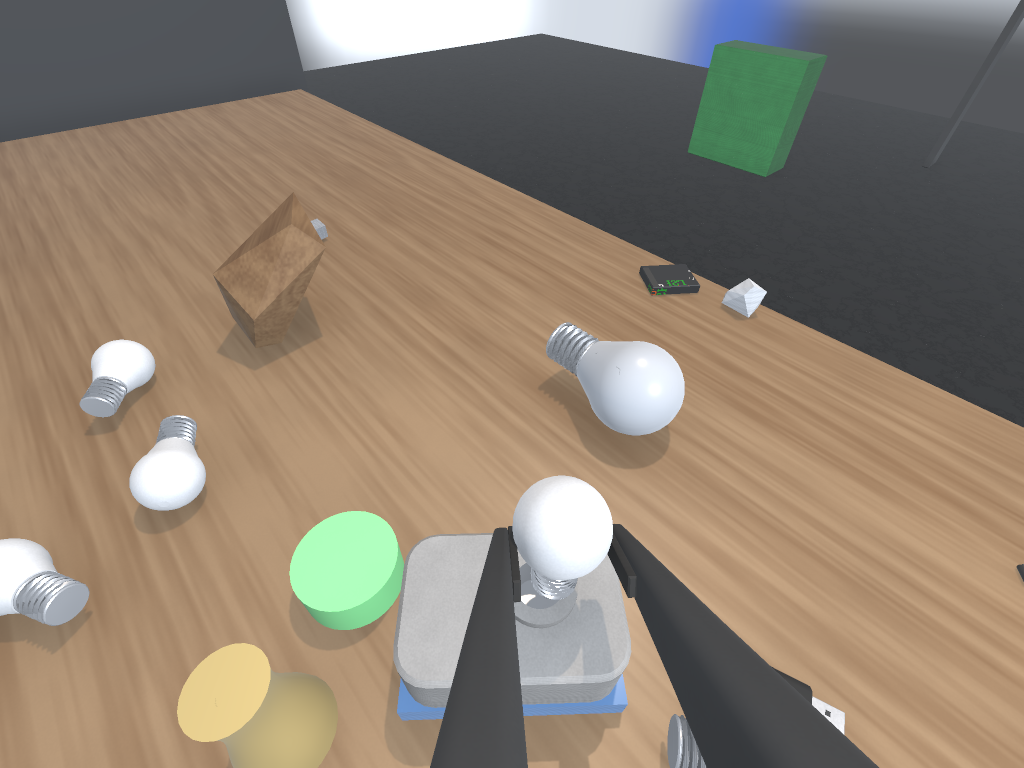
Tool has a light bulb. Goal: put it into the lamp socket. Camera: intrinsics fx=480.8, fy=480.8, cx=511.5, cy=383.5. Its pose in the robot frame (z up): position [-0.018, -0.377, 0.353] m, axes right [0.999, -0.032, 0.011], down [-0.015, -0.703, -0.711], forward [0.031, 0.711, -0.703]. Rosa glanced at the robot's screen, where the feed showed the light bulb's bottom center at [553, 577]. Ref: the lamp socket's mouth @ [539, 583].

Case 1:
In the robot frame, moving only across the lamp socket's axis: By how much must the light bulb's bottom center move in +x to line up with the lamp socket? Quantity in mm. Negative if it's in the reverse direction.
-5.3

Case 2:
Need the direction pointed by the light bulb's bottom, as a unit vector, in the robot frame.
[0.00, -0.01, -1.00]

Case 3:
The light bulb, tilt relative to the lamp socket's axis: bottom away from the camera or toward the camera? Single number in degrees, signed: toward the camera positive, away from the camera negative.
+1

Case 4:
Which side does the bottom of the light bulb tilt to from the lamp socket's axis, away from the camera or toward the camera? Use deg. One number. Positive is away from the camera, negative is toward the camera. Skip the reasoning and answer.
-1

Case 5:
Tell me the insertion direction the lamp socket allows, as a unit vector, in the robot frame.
[0.00, 0.00, -1.00]

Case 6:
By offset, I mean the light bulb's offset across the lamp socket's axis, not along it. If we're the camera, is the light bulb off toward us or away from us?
away from us

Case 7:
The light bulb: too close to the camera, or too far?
Too far

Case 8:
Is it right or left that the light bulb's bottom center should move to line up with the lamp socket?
Left

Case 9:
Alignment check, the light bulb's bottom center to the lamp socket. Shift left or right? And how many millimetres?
Left, 4.8 mm

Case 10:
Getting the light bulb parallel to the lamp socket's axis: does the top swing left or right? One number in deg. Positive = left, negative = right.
0

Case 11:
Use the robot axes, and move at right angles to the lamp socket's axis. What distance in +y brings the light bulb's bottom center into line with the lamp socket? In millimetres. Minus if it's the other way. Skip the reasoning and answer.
-1.4
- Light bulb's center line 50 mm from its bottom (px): [566, 501]
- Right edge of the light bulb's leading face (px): [575, 581]
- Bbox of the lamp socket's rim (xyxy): [514, 559, 563, 608]
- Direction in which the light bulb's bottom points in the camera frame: [-0.01, 0.72, 0.70]
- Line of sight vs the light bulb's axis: 25°
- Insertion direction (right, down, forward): [-0.01, 0.71, 0.70]
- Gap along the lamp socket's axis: 1.4 mm
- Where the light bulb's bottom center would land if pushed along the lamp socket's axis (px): [553, 579]
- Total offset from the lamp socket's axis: 5.5 mm
